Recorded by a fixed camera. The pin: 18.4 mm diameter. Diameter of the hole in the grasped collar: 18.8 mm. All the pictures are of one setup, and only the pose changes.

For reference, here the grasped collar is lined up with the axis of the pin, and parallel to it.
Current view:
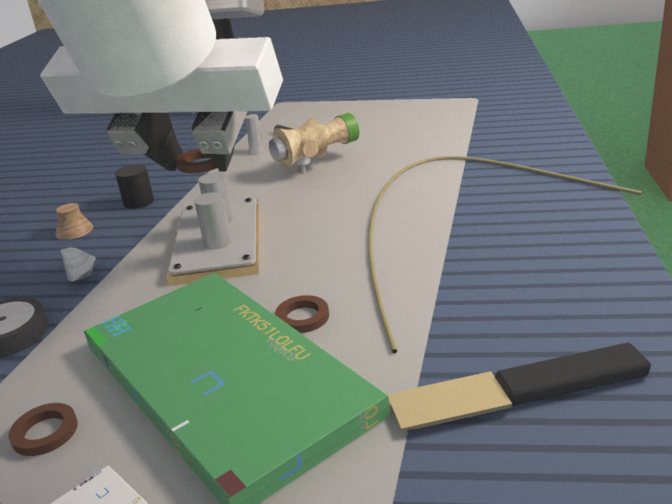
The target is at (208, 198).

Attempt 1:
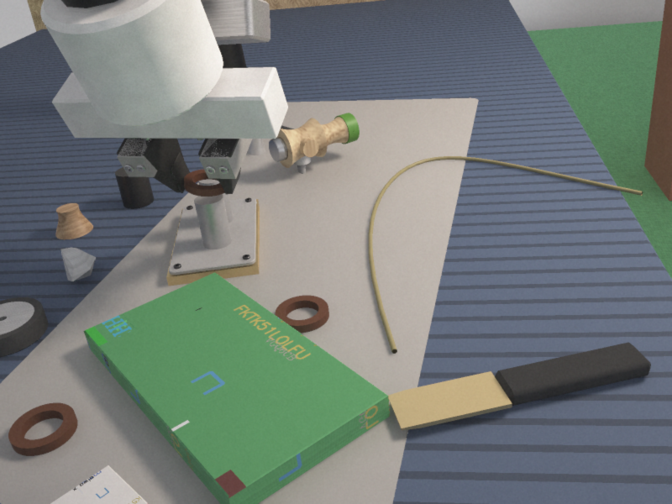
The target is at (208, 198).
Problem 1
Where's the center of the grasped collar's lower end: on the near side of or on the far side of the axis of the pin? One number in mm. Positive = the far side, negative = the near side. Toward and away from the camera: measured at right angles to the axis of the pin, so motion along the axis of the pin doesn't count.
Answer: 1.7

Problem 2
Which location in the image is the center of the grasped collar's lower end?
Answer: (208, 186)

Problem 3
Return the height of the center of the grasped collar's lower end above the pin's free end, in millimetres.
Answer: 7.6 mm

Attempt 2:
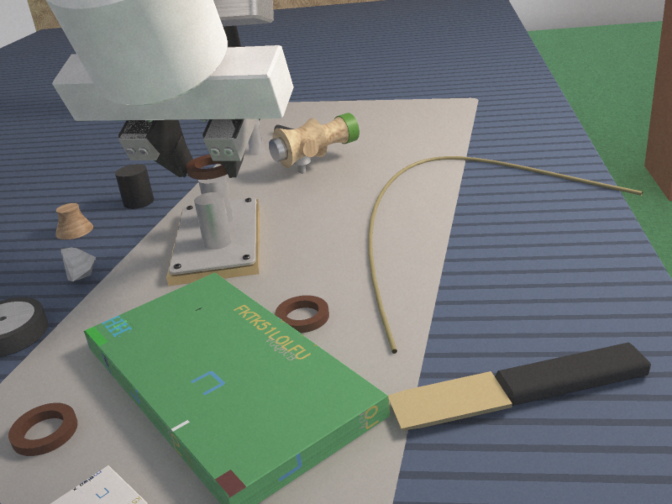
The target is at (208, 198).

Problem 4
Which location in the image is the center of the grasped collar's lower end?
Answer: (211, 170)

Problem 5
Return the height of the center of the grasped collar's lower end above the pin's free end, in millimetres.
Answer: 18.4 mm

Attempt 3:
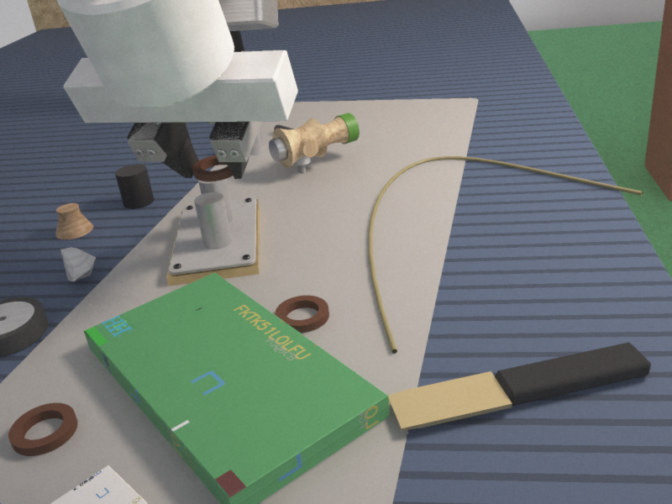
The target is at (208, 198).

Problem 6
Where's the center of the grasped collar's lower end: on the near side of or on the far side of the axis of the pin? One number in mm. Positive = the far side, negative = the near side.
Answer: 8.3

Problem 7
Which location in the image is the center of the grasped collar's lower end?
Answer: (217, 171)

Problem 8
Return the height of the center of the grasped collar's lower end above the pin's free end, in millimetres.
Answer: 13.6 mm

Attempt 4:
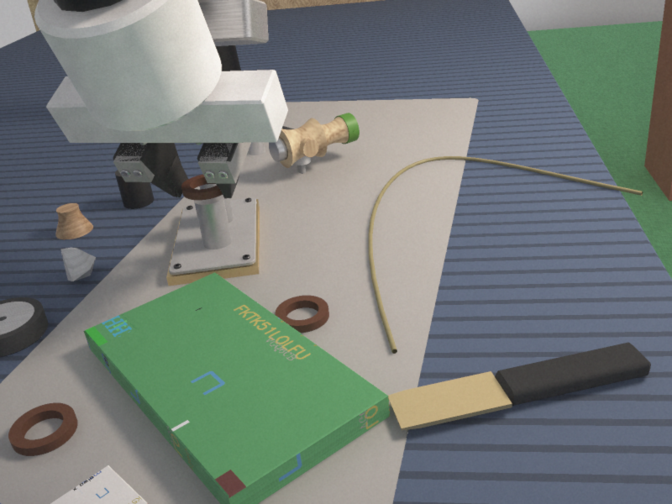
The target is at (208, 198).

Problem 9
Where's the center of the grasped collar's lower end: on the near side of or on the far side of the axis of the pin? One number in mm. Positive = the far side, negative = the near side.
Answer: -6.0

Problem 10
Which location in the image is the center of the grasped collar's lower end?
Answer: (206, 190)

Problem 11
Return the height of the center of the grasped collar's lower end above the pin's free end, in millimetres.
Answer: 8.2 mm

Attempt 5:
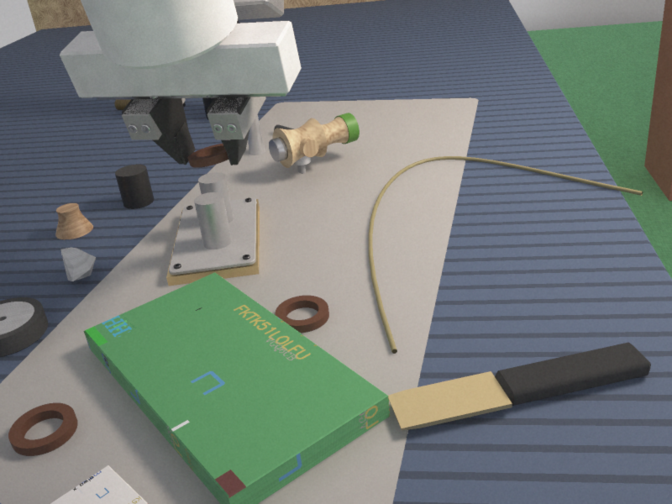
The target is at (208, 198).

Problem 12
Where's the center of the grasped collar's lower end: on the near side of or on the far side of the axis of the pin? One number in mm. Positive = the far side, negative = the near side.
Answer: -4.3

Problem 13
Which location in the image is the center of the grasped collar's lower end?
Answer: (213, 159)

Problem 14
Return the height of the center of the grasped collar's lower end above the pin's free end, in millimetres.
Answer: 26.7 mm

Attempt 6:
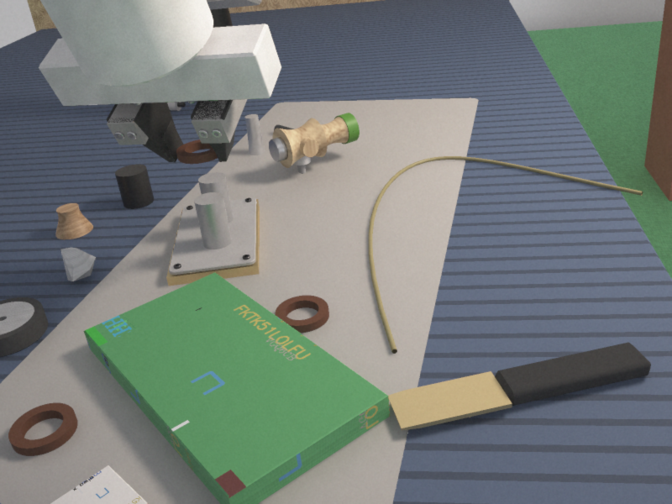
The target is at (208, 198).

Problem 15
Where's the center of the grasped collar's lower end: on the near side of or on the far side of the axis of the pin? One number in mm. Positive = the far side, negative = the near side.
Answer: 1.8

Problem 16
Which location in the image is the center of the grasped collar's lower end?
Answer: (201, 154)

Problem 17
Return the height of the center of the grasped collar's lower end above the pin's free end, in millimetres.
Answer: 28.4 mm

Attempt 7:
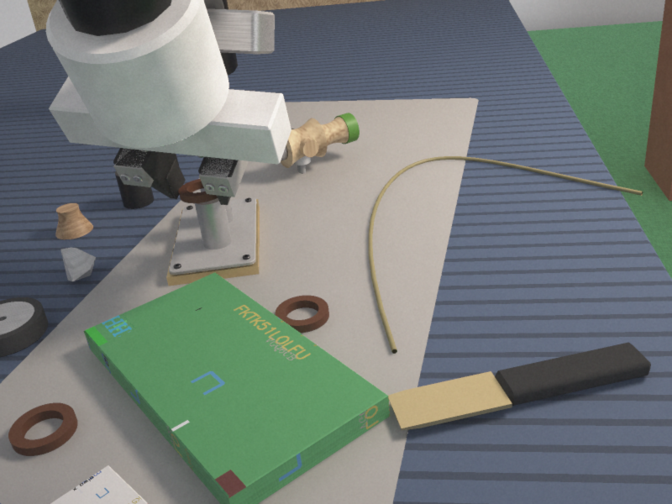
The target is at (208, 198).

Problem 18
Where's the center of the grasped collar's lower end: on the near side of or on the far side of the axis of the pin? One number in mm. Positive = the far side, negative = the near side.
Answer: -1.3

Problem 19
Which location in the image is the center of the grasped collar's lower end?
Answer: (203, 193)

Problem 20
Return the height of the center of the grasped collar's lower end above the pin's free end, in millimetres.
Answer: 4.3 mm
